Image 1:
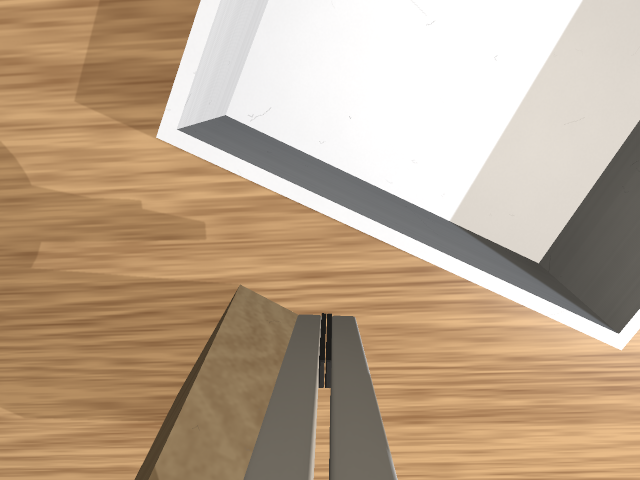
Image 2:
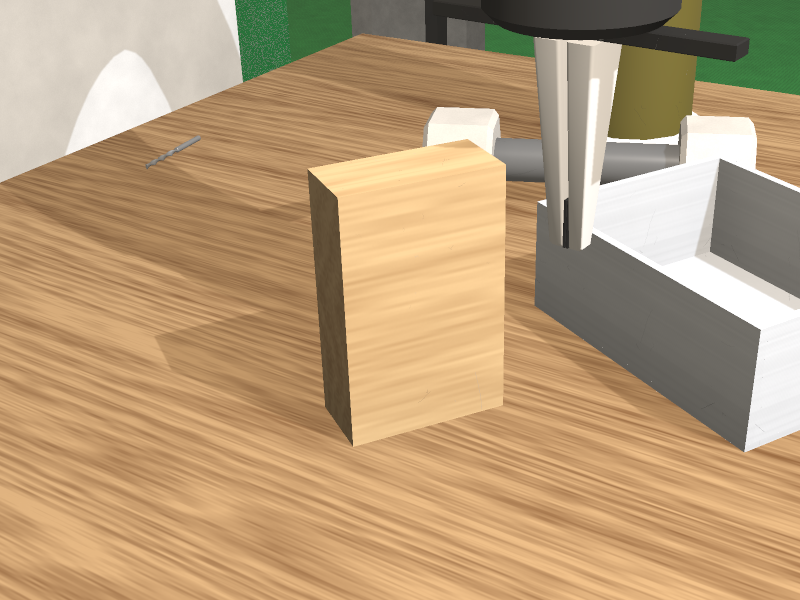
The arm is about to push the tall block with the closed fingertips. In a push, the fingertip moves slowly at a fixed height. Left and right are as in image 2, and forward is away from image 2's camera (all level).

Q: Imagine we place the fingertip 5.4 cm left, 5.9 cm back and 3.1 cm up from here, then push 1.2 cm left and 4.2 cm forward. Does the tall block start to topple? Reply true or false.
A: true
